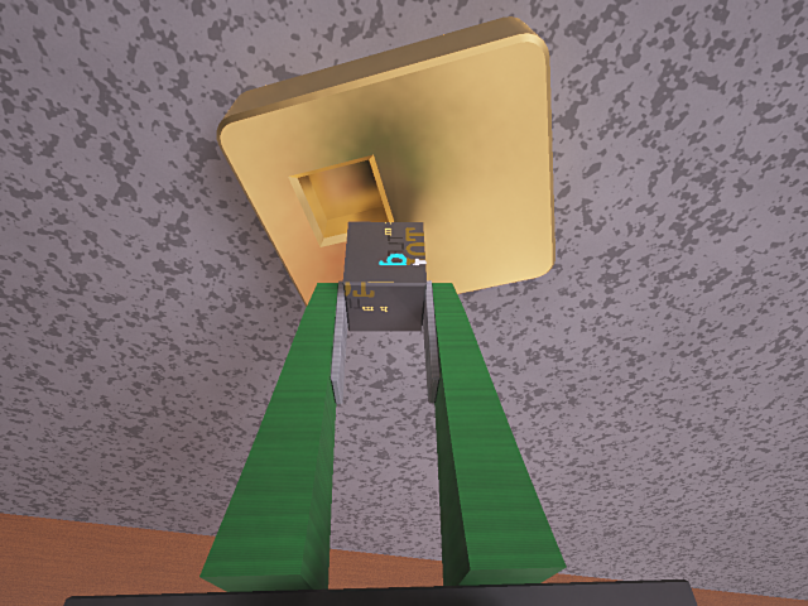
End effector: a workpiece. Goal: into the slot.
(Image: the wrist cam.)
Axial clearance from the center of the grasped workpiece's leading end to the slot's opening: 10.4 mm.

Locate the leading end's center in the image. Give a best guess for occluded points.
(385, 247)

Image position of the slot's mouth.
(344, 204)

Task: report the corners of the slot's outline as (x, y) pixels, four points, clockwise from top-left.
(296, 180), (369, 162), (389, 226), (323, 241)

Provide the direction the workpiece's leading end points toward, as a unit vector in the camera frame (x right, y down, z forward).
[-0.02, -0.78, 0.62]

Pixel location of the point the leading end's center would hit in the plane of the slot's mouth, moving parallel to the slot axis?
(385, 229)

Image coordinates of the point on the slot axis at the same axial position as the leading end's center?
(342, 221)

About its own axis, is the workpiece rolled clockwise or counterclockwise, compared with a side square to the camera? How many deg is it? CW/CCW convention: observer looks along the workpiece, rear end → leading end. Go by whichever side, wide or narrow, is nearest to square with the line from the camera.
Counterclockwise, 0.6°

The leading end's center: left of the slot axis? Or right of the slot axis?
Right

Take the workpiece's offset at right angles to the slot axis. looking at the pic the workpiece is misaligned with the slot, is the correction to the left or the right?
to the left

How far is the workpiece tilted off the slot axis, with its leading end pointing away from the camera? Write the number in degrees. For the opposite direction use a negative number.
-9.3

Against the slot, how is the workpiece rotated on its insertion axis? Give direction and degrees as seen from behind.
Clockwise 15.4°

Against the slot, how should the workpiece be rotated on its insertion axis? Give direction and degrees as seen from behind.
Anticlockwise 15.4°

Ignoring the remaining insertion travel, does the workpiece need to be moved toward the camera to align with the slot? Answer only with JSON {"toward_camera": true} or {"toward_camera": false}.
{"toward_camera": true}

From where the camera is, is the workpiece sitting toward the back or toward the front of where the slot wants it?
back

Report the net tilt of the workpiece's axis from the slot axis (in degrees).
9.3°

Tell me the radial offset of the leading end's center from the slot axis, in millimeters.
16.6 mm
